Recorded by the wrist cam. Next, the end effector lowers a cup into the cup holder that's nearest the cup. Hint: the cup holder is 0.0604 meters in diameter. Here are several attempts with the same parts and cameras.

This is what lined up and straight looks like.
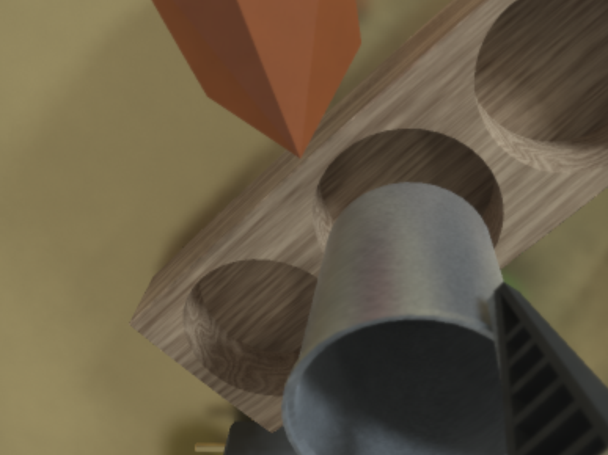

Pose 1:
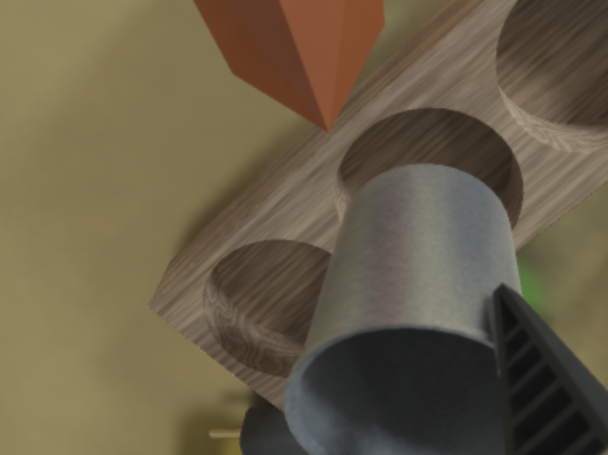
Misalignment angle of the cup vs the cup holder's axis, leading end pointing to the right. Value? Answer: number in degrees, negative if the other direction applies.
+4

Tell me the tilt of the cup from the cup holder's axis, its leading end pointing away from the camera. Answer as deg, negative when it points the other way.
-6

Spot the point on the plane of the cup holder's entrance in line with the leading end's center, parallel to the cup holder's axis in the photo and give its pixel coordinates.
(422, 191)

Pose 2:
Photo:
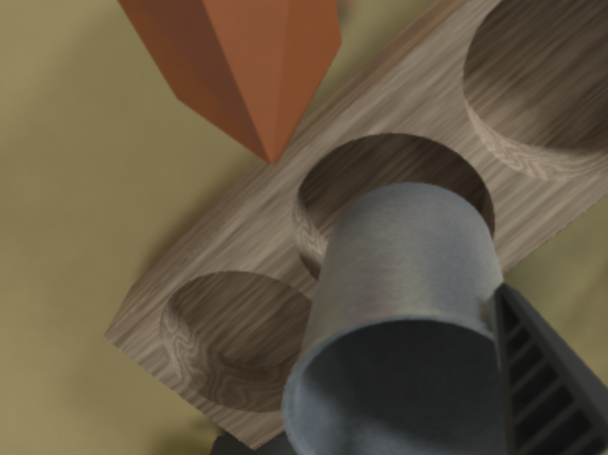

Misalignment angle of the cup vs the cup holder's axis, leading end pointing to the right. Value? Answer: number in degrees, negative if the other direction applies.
0

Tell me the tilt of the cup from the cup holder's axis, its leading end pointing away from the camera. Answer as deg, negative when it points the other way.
0

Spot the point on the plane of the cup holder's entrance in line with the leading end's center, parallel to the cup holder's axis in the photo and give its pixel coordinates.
(409, 239)

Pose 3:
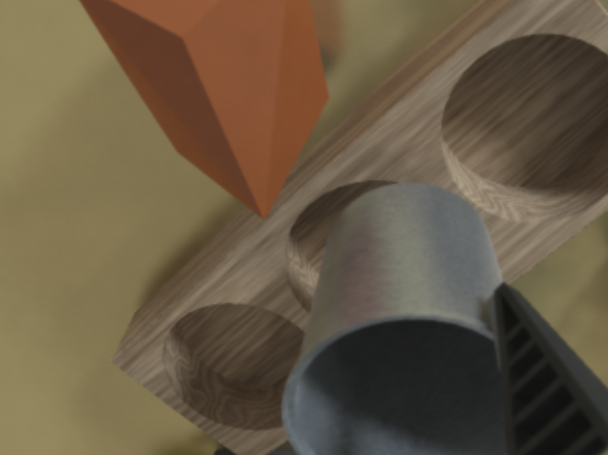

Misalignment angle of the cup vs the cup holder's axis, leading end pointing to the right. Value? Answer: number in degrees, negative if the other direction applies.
0

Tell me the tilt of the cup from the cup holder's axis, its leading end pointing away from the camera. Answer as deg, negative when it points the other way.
0

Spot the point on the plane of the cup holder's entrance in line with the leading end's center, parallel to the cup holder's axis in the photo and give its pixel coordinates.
(408, 223)

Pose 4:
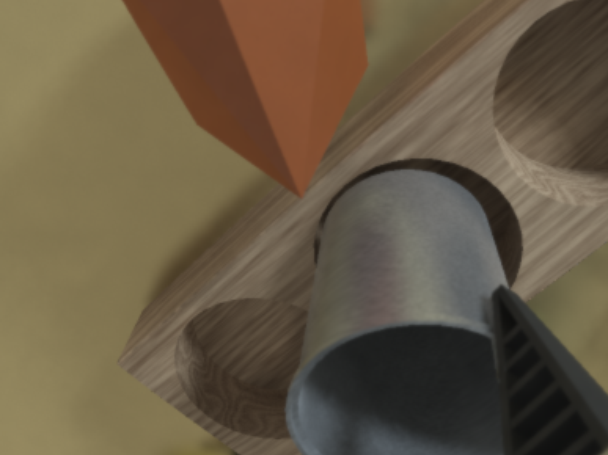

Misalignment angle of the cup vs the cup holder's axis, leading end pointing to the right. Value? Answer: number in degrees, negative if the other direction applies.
-1

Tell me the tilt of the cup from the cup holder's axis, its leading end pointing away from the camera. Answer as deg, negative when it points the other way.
-4

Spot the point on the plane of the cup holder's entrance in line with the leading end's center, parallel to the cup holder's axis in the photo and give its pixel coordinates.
(406, 240)

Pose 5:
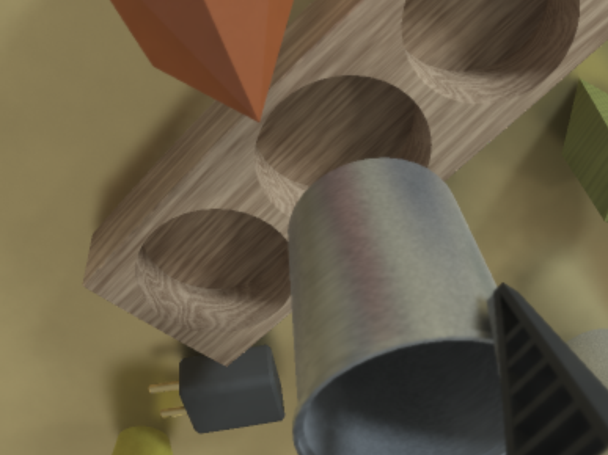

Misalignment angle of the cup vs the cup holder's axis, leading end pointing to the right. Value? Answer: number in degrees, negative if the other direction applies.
+2

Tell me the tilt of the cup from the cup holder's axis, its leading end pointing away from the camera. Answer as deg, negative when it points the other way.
-1

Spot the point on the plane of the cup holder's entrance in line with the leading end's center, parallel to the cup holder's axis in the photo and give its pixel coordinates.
(347, 140)

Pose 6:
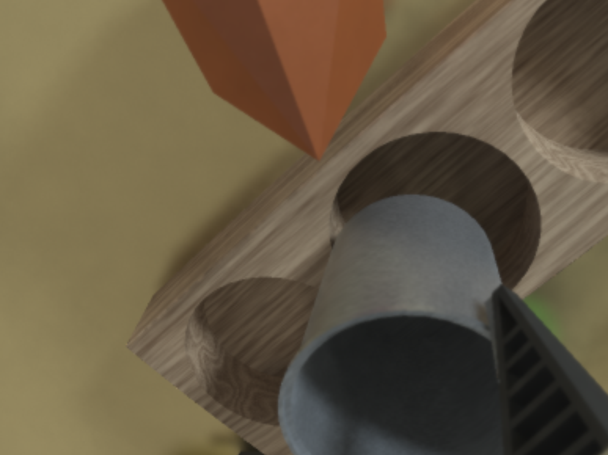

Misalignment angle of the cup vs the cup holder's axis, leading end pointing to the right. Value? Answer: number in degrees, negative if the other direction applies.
+1

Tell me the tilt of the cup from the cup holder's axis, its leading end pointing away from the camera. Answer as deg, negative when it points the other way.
+2

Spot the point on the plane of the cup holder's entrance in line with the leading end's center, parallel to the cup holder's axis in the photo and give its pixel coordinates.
(412, 267)

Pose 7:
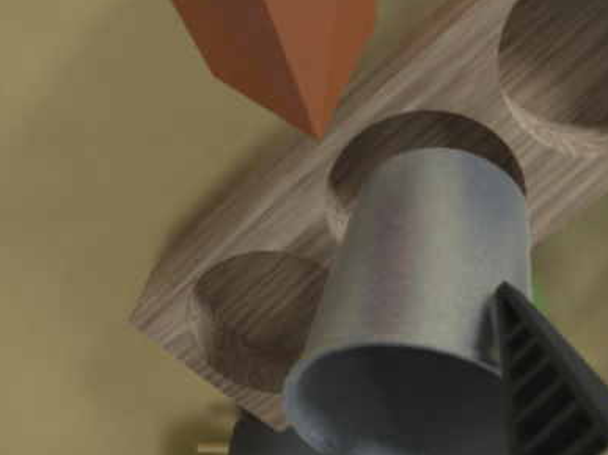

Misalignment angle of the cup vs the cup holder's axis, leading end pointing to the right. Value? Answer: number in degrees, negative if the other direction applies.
+11

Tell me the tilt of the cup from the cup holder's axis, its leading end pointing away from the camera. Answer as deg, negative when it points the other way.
-11

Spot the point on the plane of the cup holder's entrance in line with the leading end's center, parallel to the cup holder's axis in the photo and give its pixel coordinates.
(437, 190)
